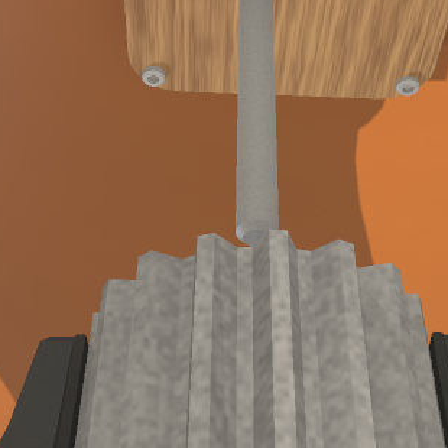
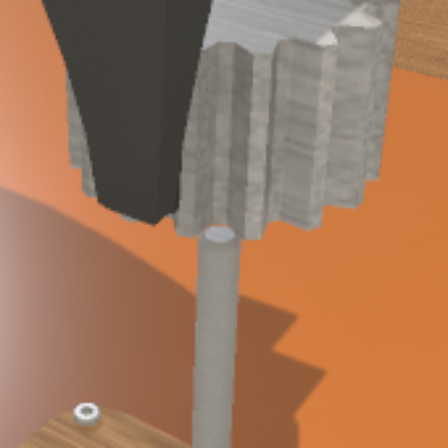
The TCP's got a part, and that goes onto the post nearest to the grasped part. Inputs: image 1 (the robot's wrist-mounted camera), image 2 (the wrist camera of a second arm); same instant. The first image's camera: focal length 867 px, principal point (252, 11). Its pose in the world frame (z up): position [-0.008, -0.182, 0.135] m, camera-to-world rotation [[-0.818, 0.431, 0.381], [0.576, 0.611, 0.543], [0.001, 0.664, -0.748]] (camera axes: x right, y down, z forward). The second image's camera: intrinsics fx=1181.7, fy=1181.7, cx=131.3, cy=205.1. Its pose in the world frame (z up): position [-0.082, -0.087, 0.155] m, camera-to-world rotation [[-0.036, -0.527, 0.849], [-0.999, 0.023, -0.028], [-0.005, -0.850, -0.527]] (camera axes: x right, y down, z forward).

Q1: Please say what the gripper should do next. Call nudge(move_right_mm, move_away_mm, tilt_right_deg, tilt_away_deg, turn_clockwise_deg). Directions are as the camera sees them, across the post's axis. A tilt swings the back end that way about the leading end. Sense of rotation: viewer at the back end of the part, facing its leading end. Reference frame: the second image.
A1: nudge(-0.1, 0.0, 0, 0, 0)
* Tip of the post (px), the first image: (257, 238)
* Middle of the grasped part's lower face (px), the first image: (257, 324)
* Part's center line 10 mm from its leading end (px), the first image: (259, 409)
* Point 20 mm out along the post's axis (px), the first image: (258, 392)
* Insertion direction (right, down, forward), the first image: [0.00, -0.66, 0.75]
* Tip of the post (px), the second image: (219, 234)
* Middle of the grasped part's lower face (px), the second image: (223, 154)
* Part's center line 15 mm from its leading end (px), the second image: (227, 45)
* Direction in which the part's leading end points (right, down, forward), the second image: [0.01, 0.85, 0.53]
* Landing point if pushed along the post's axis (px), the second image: (220, 234)
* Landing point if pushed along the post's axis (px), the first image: (257, 237)
